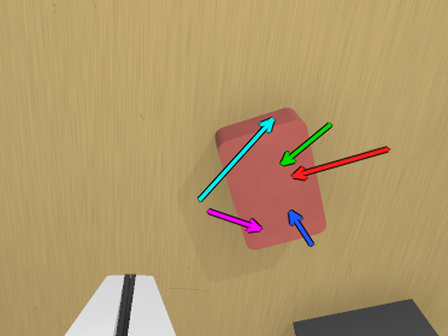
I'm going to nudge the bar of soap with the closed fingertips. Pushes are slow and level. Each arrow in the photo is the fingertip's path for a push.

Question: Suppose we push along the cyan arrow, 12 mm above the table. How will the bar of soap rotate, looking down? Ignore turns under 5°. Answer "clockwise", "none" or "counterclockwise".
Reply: clockwise
